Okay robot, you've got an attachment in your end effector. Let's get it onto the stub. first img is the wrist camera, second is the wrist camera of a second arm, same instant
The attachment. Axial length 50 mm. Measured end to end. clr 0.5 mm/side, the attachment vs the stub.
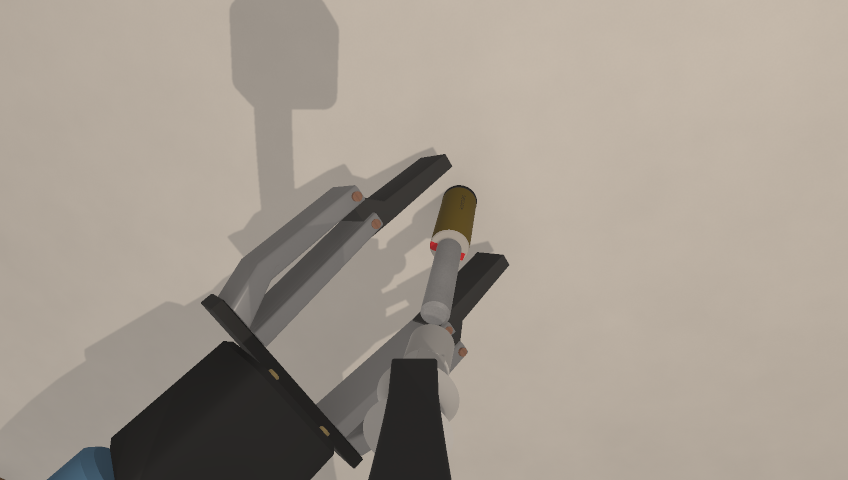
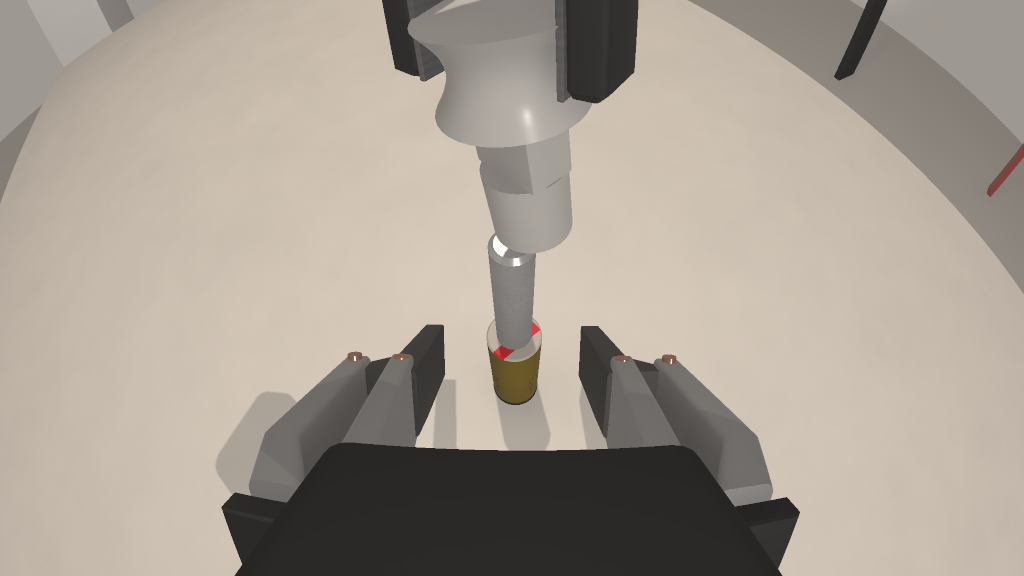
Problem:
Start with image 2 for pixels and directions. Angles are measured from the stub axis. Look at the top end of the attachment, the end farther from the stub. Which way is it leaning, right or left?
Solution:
Left
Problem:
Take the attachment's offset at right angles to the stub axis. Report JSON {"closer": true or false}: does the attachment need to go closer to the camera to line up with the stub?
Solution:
{"closer": false}
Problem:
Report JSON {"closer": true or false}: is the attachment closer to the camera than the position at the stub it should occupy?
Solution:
{"closer": true}
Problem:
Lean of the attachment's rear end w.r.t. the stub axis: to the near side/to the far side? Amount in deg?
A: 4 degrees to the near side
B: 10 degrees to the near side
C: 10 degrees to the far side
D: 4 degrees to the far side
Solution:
D
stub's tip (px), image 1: (434, 315)
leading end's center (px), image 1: (432, 343)
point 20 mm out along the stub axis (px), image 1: (427, 349)
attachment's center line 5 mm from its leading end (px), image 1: (430, 350)
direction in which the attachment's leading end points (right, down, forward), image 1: [0.16, -0.36, 0.92]
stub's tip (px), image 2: (511, 242)
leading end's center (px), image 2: (533, 223)
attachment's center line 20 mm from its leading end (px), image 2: (522, 153)
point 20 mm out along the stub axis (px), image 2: (510, 186)
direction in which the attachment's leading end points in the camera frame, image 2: [0.14, 0.56, 0.81]
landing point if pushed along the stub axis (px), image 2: (532, 251)
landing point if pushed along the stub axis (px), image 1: (435, 326)
